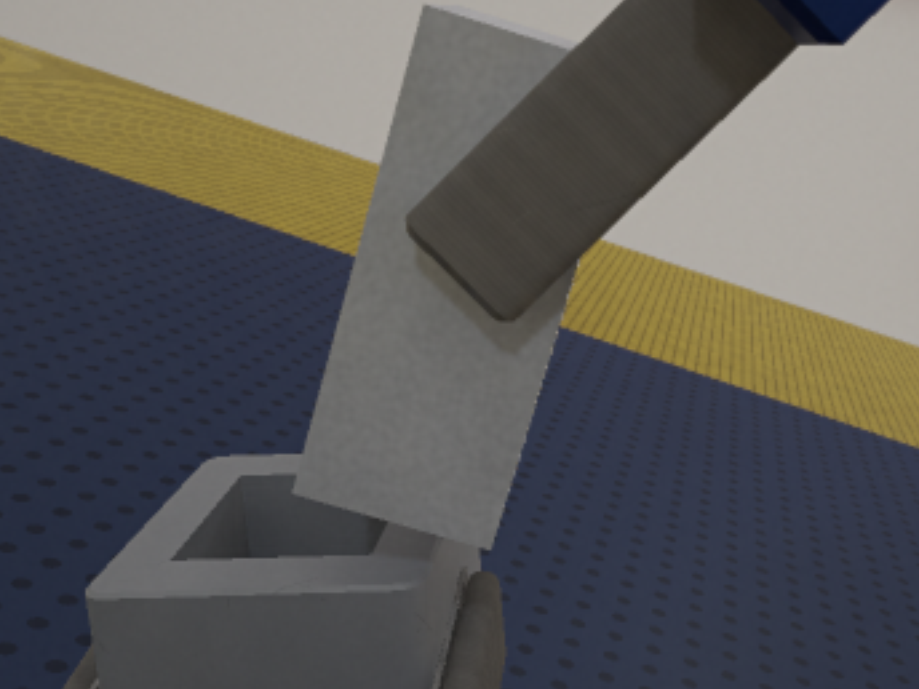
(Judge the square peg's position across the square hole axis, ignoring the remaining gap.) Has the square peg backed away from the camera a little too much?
No
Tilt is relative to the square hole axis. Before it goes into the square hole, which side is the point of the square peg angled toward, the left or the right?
It's angled toward the left.
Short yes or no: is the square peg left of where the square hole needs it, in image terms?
No
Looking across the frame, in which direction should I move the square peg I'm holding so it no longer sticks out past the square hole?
To the left.
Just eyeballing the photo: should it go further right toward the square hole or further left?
It should go further left.
